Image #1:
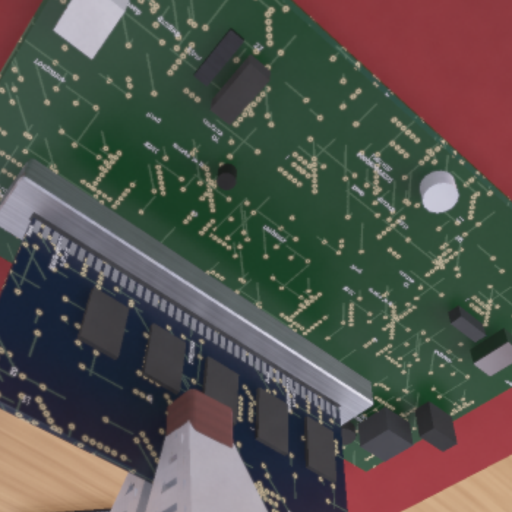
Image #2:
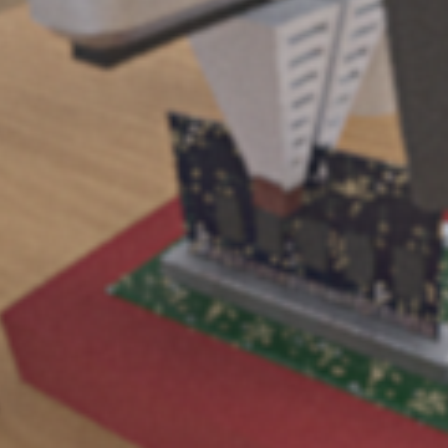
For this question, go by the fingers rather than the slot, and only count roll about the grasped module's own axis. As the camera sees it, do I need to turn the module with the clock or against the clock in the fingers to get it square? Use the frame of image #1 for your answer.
with
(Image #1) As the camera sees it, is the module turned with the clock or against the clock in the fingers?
against
